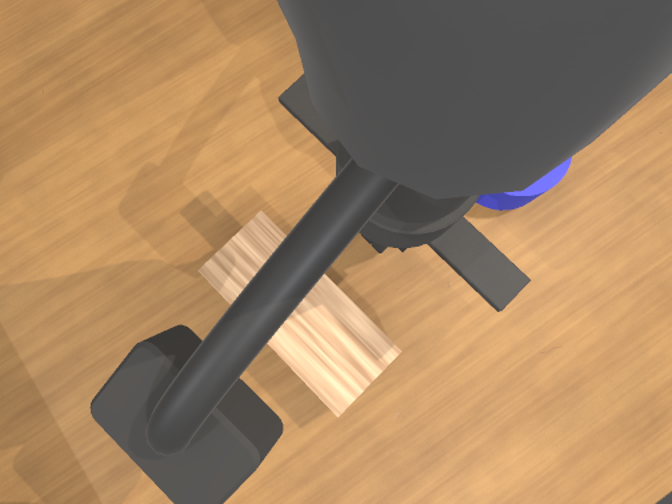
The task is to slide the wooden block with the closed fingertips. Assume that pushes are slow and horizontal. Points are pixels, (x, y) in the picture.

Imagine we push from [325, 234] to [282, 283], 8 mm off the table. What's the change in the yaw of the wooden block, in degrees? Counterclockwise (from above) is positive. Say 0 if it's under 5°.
21
